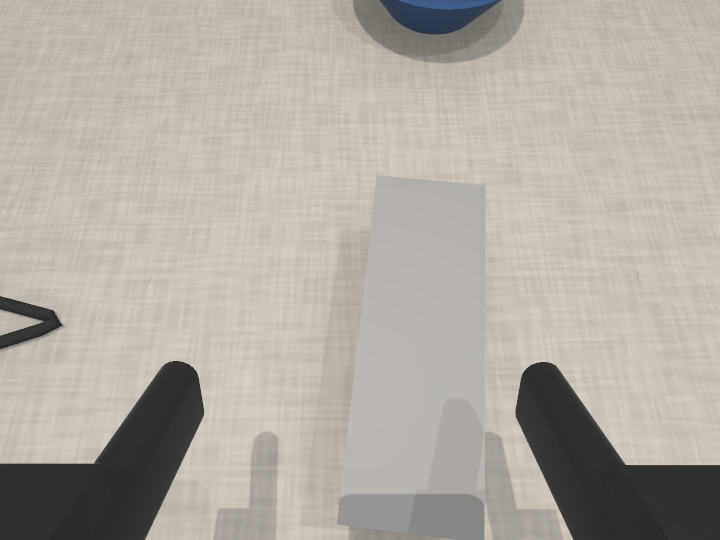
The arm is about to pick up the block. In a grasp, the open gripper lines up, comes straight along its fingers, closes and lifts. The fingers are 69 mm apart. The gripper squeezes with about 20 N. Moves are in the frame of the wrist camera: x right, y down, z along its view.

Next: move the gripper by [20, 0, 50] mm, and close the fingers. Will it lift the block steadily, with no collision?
Yes.

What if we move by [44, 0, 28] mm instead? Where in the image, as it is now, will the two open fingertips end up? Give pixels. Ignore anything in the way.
[393, 362] and [635, 363]

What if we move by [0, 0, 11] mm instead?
[219, 377] and [499, 378]

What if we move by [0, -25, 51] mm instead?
[257, 274] and [462, 274]
